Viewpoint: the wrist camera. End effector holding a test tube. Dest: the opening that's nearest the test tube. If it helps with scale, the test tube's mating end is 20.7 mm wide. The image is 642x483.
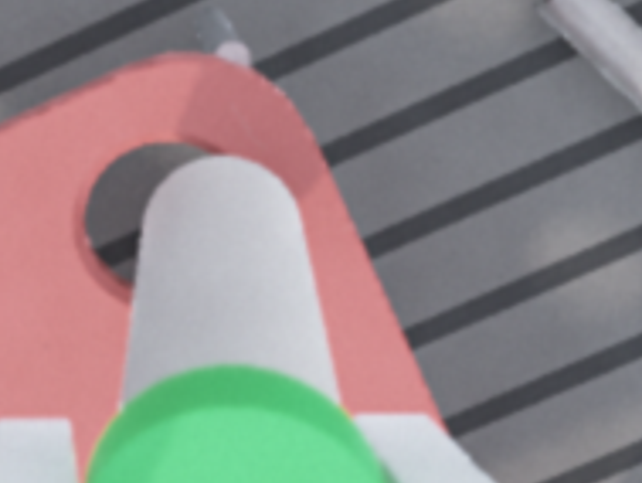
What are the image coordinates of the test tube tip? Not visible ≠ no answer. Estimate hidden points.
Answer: (221, 231)
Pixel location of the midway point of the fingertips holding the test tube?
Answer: (208, 458)
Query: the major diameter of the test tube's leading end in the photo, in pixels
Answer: 141
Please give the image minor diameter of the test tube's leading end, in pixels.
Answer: 136
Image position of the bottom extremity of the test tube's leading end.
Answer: (220, 299)
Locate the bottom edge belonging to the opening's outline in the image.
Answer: (163, 301)
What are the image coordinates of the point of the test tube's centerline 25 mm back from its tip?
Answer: (223, 282)
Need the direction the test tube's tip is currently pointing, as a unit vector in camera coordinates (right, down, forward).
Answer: [0.11, -0.18, 0.98]
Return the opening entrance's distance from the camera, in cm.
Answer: 24.8 cm
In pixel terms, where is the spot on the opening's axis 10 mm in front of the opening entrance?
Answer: (169, 241)
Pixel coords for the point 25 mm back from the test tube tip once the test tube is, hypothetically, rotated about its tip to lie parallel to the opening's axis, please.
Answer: (238, 282)
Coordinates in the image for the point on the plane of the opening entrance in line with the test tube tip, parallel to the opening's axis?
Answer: (218, 221)
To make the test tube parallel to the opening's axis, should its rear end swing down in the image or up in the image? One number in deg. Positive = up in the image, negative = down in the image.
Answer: +0.2
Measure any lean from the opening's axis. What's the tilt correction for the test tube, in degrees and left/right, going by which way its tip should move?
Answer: 4.1° left
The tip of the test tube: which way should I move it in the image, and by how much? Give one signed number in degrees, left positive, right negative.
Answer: 4.1°
